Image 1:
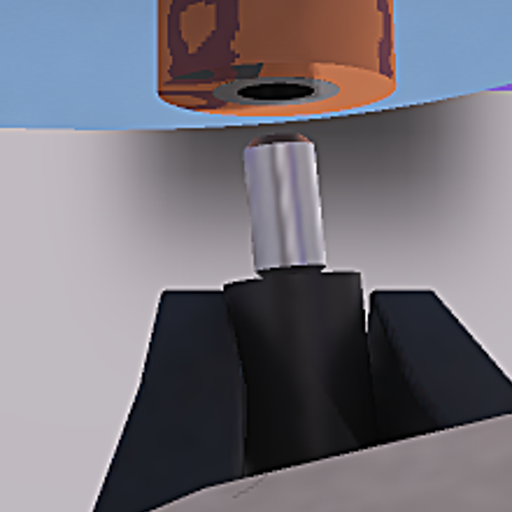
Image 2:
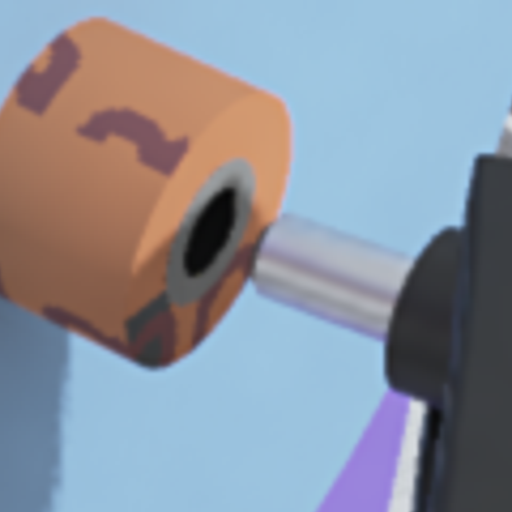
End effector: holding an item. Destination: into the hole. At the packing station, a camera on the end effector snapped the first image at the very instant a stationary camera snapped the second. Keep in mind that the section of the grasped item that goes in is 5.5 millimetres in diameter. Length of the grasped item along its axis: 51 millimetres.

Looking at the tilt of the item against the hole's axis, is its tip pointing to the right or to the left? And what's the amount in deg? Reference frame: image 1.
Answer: Left, 4°
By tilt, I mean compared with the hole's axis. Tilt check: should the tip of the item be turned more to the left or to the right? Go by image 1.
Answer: right
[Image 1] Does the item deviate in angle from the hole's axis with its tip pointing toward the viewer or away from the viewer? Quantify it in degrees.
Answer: Toward, 3°
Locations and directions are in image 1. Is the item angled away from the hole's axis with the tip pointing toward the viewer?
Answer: Yes
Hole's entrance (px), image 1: [275, 91]
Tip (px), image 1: [277, 138]
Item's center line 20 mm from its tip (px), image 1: [303, 398]
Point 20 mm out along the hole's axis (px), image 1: [281, 350]
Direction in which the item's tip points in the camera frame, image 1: [-0.08, -0.98, 0.18]
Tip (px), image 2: [265, 250]
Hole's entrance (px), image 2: [210, 232]
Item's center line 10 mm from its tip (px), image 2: [411, 304]
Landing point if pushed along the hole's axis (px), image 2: [215, 226]
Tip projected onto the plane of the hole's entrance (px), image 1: [276, 93]
